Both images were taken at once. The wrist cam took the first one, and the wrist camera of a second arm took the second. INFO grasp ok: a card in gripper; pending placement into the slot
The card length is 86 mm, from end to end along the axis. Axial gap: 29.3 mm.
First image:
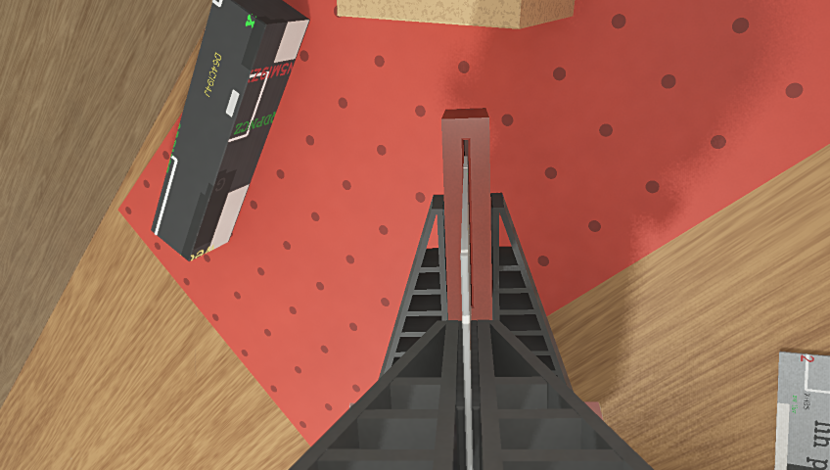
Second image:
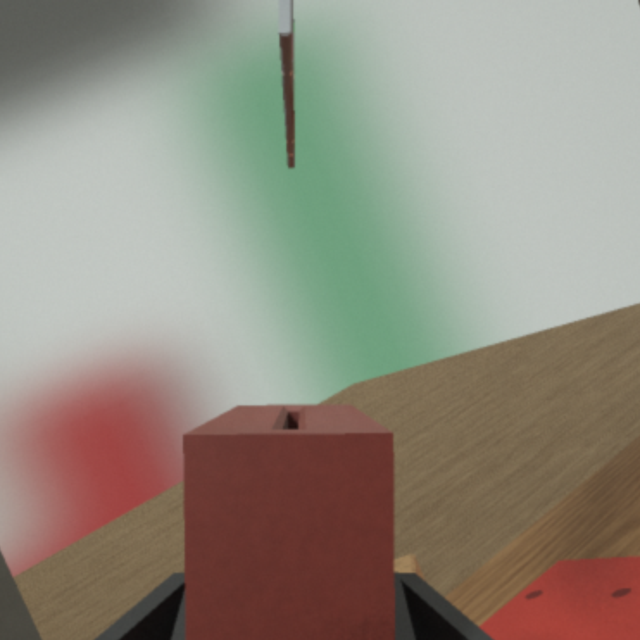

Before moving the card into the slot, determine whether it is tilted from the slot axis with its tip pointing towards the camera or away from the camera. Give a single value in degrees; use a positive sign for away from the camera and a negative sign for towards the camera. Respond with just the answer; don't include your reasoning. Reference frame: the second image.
0
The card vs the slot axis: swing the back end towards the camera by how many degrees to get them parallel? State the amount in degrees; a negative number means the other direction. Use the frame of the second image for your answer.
0
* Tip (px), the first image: (468,255)
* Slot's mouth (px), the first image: (467,226)
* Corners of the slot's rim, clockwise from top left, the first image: (463,143), (468,143), (471,303), (467,303)
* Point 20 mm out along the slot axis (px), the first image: (468,244)
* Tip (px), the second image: (289,118)
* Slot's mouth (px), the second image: (291,414)
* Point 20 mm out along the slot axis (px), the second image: (289,213)
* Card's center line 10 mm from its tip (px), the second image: (288,15)
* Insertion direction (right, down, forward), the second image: [0.01, 1.00, 0.04]
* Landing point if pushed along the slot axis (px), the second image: (291,414)
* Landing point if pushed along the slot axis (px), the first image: (468,227)
